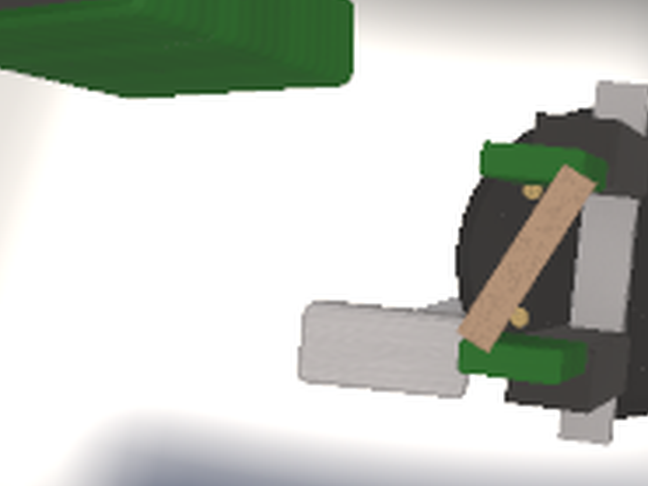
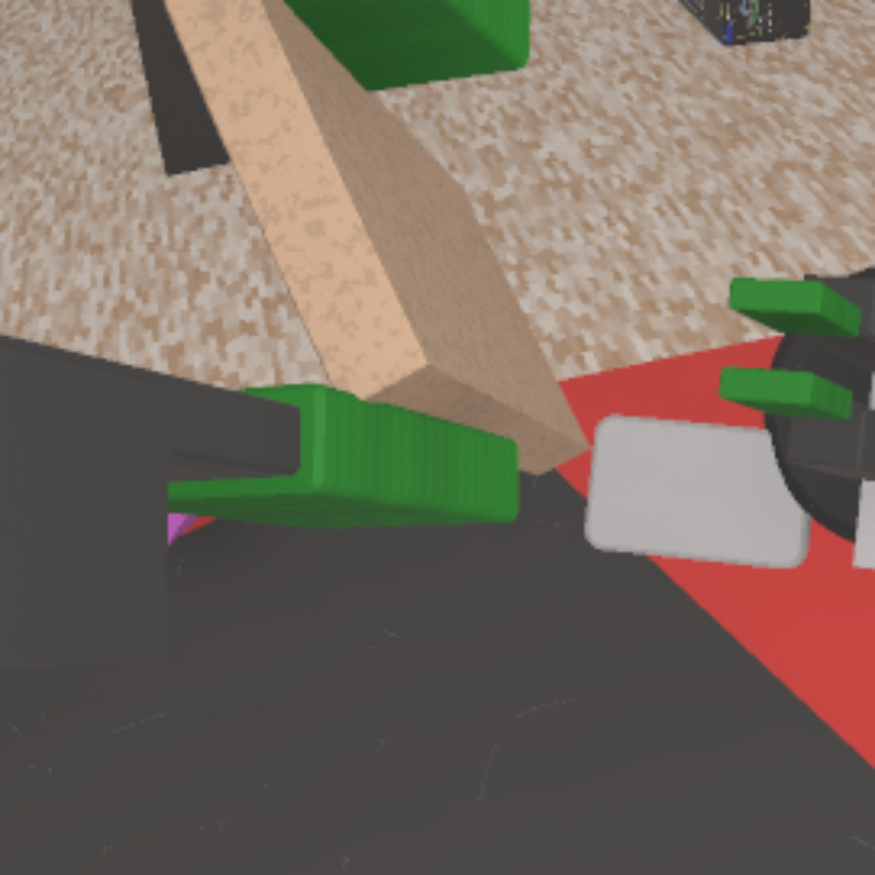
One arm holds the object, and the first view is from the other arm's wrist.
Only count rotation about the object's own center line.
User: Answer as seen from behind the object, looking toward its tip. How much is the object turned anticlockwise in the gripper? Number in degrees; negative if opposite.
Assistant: +26.5
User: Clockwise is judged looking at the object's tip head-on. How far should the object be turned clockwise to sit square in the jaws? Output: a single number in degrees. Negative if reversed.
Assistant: -26.5
